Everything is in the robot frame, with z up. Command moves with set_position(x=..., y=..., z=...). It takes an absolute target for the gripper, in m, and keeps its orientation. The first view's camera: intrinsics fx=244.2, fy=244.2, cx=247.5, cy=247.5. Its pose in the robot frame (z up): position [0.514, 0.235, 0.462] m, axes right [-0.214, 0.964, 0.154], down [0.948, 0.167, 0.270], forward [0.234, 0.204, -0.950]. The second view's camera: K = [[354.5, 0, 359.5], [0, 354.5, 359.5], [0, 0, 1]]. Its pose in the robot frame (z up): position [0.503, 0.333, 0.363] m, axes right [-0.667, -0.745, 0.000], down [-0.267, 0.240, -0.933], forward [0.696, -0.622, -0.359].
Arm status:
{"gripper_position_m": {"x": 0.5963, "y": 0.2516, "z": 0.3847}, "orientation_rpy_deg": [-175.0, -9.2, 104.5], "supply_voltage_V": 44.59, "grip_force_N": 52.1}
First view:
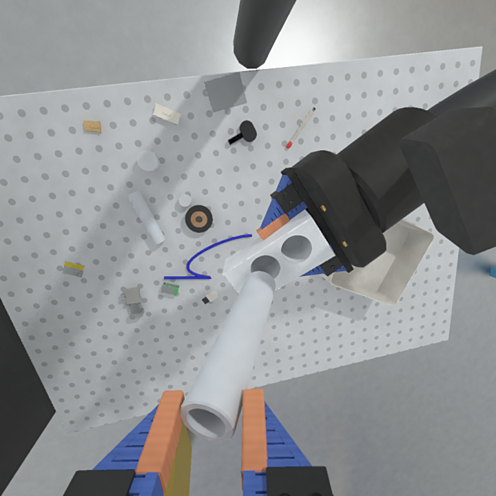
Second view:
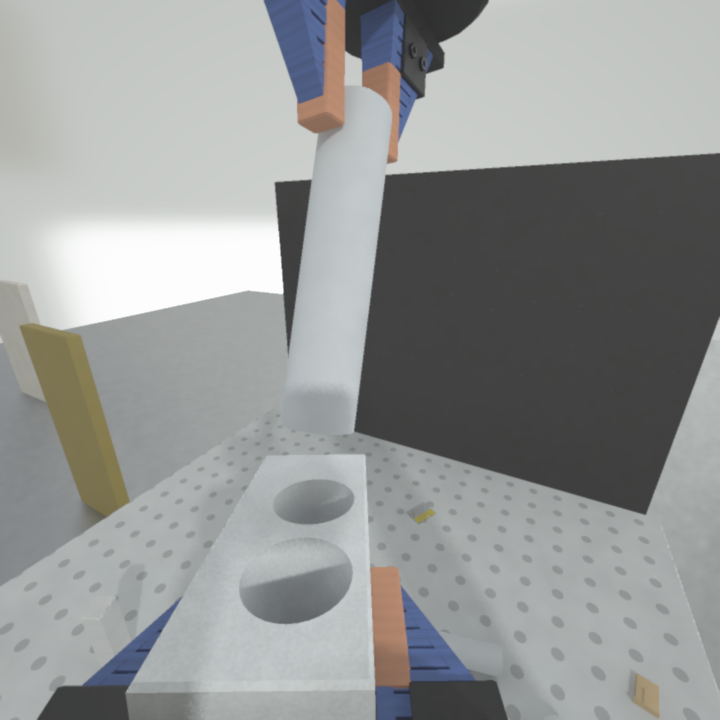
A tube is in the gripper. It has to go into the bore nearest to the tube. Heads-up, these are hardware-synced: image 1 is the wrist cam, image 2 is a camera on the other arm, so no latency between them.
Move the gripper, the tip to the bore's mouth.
set_position(x=0.5903, y=0.2579, z=0.3663)
